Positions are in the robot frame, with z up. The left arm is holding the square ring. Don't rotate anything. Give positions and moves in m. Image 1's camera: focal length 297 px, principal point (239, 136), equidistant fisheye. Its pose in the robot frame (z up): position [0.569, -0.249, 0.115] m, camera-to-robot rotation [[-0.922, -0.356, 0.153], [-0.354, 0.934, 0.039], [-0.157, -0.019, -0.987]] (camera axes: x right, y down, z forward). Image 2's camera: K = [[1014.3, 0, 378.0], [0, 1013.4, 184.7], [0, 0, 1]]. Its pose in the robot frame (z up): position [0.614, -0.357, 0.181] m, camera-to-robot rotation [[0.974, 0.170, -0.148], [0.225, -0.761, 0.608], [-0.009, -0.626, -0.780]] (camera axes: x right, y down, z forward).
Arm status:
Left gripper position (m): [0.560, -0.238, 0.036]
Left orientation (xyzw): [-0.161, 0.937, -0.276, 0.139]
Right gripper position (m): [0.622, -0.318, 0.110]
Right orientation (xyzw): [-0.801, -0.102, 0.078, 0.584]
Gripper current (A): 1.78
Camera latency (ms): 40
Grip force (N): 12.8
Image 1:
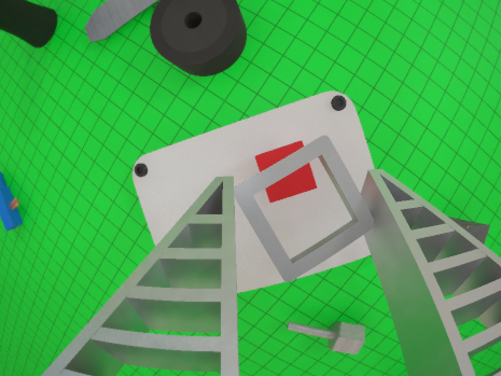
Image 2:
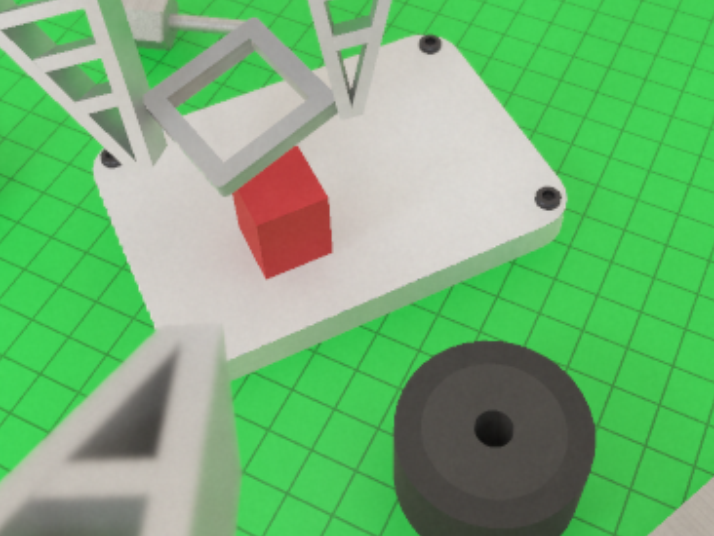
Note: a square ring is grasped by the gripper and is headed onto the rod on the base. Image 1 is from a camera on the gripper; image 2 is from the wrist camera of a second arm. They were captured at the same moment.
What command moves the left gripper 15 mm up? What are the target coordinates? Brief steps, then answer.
Now at [0.560, -0.238, 0.036]
Move by [0.000, 0.000, 0.015]
x: 0.560 + 0.000 = 0.560
y: -0.238 + 0.000 = -0.238
z: 0.036 + 0.015 = 0.051
So: [0.560, -0.238, 0.051]

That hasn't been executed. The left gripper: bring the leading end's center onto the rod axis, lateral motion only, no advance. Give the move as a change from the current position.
[0.007, -0.006, 0.000]
